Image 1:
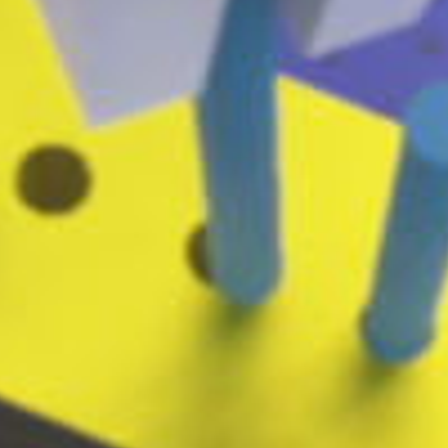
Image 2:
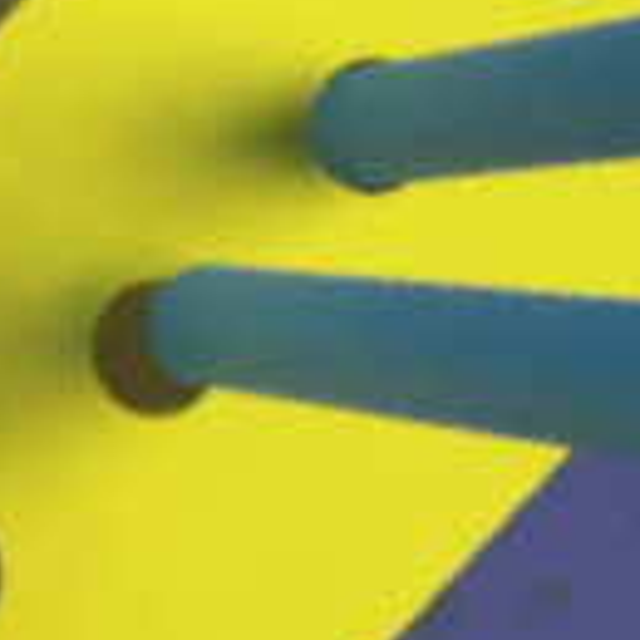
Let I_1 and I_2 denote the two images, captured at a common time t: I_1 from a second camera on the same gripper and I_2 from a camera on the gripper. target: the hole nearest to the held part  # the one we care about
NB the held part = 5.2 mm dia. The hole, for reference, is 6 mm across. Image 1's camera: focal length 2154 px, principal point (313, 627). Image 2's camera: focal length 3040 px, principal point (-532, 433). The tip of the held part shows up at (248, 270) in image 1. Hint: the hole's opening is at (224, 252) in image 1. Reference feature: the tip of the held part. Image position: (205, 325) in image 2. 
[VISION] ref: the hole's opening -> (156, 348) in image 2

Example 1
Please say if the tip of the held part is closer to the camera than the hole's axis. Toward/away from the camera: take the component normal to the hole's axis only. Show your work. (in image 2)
Image 2: leading end at (205, 325), hole at (156, 348)
Image 1: leading end at (248, 270), hole at (224, 252)
Let g be the gap along the axis, d the offset away from image 2's camera, and s the offset downward in image 2
s ≈ -1.0 mm
In image 2 it looks 2.0 mm out along the axis: 0.41 g + 0.91 d + 0.01 s = 2.0
In image 1 it looks -1.2 mm out along the axis: 0.39 g - 0.83 d - 0.39 s = -1.2
Solving: g = 0.3 mm, d = 2.1 mm
Final answer: No

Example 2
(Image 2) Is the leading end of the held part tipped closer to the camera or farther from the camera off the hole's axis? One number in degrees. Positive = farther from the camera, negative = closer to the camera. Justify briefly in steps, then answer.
Leading end at (205, 325)
20 mm back along its center line: (459, 357)
If it were straight, that would be at (451, 320)
The difference has a component of 8.8 px farther from the camera
At about 25.46 px/mm, that's 8.8 / 25.46 = 0.3 mm
Its rear end leans asin(0.3 / 20) = 1° that way, so its leading end points closer to the camera
Final answer: -1

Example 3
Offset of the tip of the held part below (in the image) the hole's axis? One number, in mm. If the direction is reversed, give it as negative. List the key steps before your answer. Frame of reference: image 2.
Leading end at (205, 325), hole at (156, 348)
Gap along the axis ≈ 0.3 mm
Pushed straight in, it lands at (202, 325)
Its miss has a component of 23.3 px up in the image
Scale that way ≈ 23.62 px/mm
Offset = 23.3 / 23.62 = 1.0 mm
Final answer: -1.0

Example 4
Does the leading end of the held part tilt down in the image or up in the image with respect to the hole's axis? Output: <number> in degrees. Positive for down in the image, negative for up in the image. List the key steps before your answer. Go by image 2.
Leading end at (205, 325)
20 mm back along its center line: (459, 357)
If it were straight, that would be at (451, 320)
The difference has a component of 36.4 px down in the image
At about 27.87 px/mm, that's 36.4 / 27.87 = 1.3 mm
Its rear end leans asin(1.3 / 20) = 4° that way, so its leading end points up in the image
Final answer: -4

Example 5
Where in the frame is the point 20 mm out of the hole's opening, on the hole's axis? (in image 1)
(229, 127)

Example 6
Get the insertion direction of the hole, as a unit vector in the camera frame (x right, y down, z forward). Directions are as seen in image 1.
[-0.06, 0.23, 0.97]

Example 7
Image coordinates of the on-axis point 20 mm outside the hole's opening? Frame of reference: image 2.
(393, 348)

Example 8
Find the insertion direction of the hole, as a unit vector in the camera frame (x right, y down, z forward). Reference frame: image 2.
[-0.20, -0.03, 0.98]

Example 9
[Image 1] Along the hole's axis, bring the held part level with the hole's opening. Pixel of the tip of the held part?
(247, 272)
